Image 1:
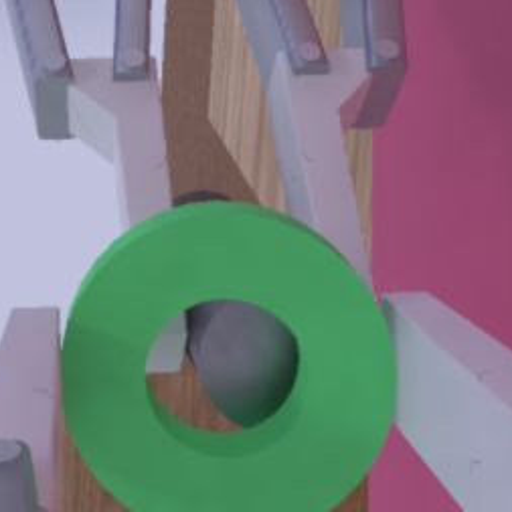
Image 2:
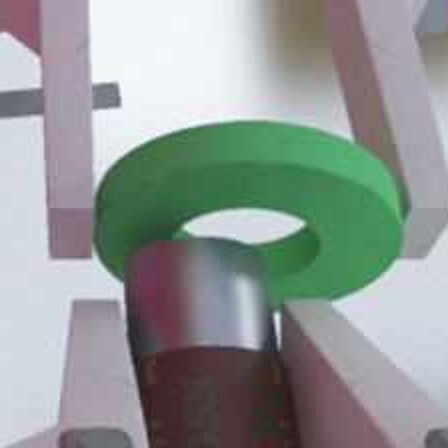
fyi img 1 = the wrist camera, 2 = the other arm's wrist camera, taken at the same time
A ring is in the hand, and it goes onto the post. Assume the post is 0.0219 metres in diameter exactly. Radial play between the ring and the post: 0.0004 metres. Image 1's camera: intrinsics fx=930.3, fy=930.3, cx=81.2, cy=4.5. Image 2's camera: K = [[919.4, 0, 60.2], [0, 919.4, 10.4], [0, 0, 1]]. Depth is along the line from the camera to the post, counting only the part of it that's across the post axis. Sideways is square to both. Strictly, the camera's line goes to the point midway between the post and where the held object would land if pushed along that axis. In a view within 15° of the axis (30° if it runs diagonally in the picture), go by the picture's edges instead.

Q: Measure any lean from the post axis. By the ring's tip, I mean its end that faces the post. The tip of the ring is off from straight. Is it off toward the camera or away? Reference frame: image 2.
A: toward
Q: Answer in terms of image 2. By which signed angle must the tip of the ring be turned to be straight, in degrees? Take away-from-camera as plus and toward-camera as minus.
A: +4°
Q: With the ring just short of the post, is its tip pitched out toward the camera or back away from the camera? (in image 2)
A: Out toward the camera
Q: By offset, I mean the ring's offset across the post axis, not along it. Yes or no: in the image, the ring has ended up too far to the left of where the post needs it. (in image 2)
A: No
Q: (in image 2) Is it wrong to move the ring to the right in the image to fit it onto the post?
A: Yes
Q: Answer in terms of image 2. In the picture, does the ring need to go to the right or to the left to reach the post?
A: It needs to go to the left.
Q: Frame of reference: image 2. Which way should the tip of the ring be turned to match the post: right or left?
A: Right
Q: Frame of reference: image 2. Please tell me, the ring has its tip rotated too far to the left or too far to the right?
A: Too far to the left.
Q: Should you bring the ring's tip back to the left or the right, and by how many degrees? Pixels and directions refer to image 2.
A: The right, 3°
